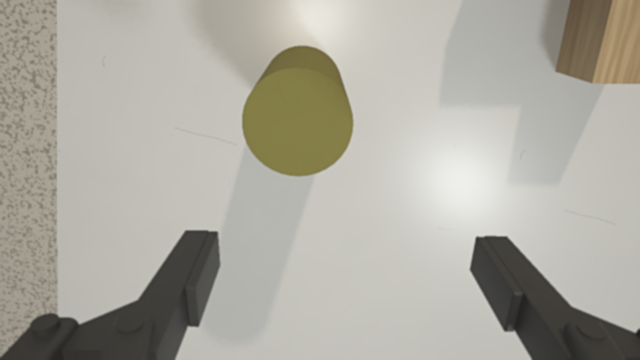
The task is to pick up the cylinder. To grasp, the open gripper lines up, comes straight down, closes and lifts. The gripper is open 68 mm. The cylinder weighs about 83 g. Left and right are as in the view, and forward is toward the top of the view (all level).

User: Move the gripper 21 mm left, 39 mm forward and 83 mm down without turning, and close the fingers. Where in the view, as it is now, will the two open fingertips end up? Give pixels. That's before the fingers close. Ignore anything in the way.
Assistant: [200, 57] and [366, 61]

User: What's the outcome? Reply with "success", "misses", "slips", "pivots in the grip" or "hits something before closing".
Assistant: slips

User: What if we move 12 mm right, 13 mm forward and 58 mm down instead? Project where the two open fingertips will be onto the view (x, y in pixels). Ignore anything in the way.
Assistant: [278, 138] and [457, 142]

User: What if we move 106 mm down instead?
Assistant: [262, 133] and [401, 136]
